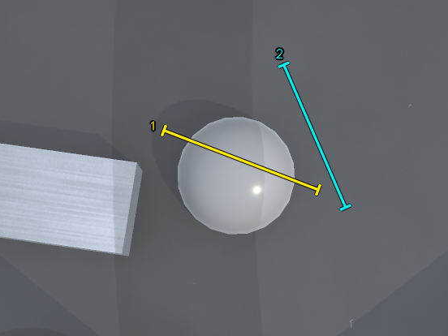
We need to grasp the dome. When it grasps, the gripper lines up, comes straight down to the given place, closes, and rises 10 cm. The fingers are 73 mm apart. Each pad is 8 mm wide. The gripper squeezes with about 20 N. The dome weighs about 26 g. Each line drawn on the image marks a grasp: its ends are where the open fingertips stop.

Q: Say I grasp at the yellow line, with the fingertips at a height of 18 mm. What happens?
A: It slips out of the fingers as they lift.
